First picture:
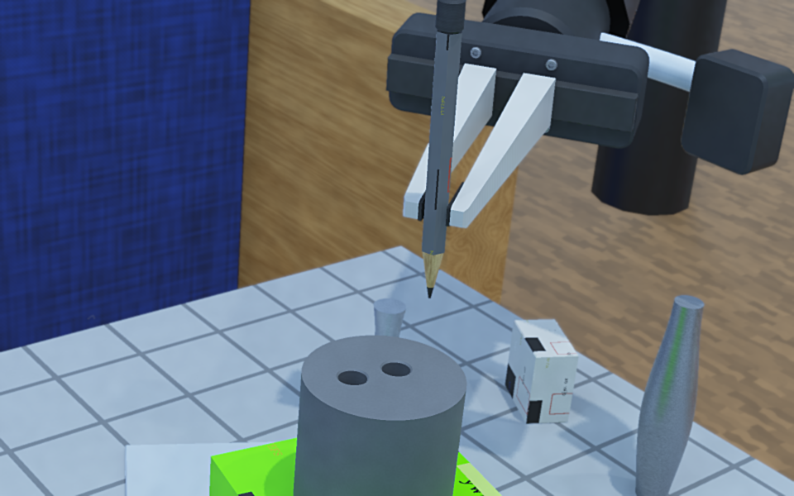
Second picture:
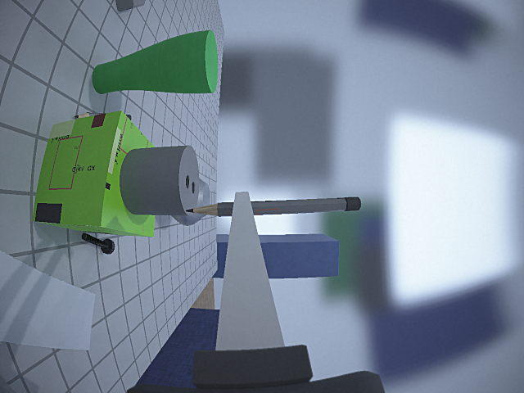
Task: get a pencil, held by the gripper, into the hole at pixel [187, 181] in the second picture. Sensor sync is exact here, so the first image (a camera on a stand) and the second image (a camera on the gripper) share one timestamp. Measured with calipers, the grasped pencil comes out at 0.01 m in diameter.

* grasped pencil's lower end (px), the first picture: [429, 297]
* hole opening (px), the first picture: [396, 368]
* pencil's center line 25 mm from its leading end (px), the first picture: [433, 241]
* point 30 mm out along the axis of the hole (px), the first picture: [403, 294]
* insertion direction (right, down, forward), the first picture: [-0.09, 0.90, 0.42]
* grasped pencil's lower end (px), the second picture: [185, 210]
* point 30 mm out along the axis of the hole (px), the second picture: [224, 181]
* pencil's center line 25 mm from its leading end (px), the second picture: [222, 209]
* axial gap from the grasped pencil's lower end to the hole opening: 9 mm
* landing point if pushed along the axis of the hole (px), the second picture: [172, 210]
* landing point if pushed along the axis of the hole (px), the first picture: [427, 319]

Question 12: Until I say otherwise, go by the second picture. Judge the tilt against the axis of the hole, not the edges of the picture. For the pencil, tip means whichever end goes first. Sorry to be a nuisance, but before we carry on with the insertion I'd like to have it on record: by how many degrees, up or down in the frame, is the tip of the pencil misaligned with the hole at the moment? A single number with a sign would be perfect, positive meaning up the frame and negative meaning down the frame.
-2°

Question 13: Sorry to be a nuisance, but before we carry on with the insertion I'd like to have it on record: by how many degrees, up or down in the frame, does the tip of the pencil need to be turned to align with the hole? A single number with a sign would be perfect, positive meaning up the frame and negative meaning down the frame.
+2°

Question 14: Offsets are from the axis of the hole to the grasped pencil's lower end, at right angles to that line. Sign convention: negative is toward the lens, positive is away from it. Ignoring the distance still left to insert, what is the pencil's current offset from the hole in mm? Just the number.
-35

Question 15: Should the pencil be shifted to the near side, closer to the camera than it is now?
No

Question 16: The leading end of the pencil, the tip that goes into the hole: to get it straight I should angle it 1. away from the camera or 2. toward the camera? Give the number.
1

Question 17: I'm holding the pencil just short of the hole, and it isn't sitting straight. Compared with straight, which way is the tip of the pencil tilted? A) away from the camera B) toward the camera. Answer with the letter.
B
